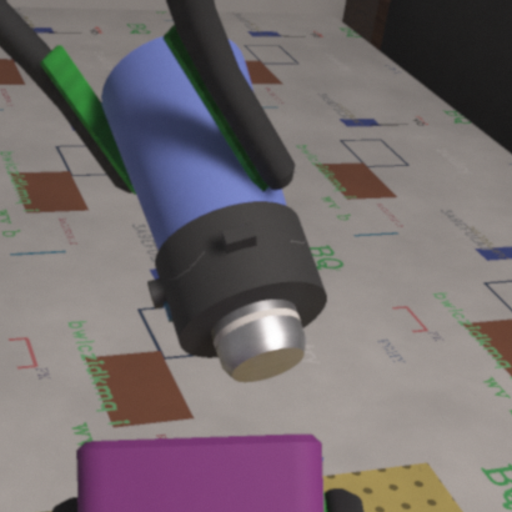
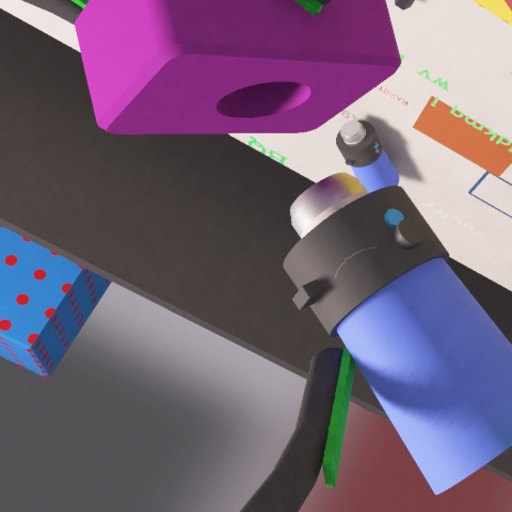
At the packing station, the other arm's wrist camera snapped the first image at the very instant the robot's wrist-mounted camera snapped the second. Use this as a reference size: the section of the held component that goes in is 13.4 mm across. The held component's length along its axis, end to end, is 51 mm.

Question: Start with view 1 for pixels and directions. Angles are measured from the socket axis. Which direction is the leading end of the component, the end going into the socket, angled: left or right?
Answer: right
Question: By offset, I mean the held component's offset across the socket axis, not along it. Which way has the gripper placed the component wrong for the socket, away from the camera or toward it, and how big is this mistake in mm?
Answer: Away from the camera, 12.0 mm.
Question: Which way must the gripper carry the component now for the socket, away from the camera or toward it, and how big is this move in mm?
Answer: Toward the camera, 12.0 mm.
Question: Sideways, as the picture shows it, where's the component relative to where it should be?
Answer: Too far right
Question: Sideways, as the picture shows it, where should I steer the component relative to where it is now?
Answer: Further left
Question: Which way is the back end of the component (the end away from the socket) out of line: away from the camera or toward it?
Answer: Away from the camera
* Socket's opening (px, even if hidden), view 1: (204, 444)
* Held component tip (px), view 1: (268, 365)
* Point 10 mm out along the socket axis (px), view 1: (202, 372)
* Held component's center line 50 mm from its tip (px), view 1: (175, 91)
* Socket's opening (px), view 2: (264, 100)
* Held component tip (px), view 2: (319, 193)
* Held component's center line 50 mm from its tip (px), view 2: (493, 443)
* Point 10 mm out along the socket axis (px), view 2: (279, 164)
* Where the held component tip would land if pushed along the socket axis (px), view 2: (302, 123)
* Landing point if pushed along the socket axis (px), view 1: (270, 446)
